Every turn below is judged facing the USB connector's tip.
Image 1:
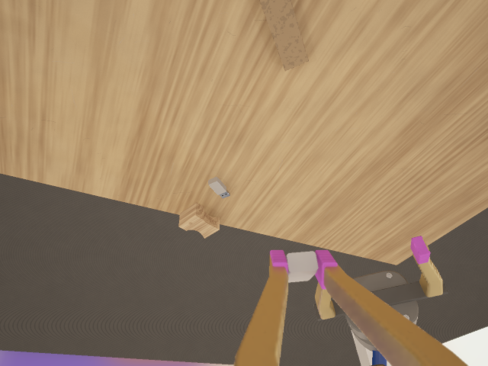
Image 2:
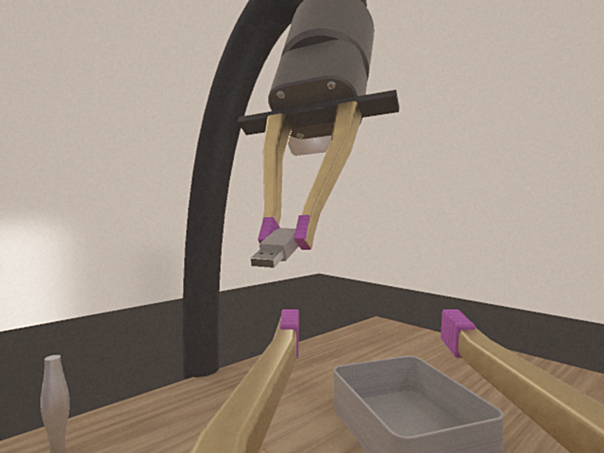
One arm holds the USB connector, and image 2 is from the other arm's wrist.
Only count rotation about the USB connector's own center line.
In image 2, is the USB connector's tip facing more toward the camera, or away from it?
toward
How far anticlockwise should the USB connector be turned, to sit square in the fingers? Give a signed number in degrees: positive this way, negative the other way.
5
